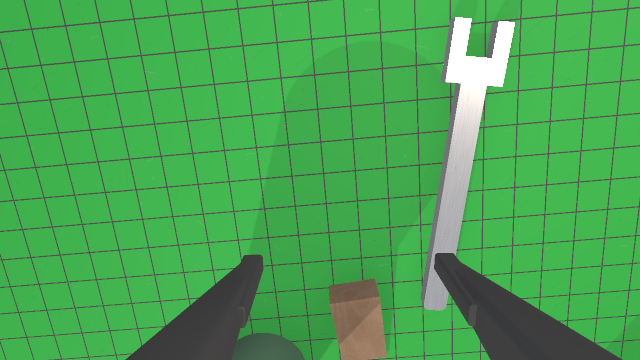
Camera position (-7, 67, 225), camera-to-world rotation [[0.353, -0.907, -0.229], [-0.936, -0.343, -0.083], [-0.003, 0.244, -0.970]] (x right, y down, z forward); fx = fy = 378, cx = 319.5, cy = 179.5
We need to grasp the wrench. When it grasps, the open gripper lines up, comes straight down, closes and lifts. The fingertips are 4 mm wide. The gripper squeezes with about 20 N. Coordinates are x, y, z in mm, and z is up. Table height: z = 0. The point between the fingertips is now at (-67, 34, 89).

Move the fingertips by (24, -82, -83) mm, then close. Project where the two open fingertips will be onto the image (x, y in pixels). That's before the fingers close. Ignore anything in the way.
(423, 210) and (534, 209)

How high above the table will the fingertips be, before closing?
6 mm

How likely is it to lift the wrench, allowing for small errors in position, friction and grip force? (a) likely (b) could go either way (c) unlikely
a

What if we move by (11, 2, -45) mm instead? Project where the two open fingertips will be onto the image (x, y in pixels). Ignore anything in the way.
(280, 201) and (414, 199)

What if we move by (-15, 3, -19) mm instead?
(252, 269) and (401, 267)

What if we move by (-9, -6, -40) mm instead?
(280, 246) and (414, 245)

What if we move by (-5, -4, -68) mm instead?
(284, 218) and (401, 217)
